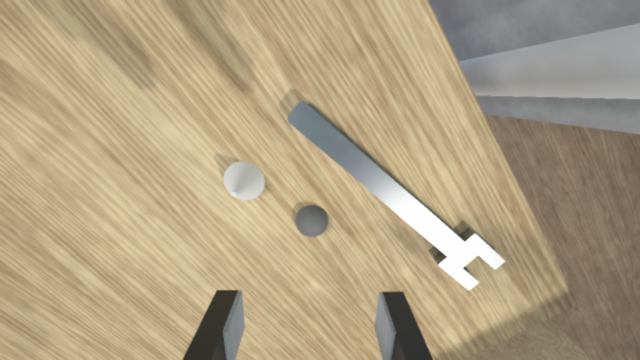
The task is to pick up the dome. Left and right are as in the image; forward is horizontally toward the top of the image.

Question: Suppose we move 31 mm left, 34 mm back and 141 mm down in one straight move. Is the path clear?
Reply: No.

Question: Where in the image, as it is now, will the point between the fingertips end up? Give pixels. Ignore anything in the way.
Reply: [283, 229]

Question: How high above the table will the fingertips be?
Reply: 3 mm
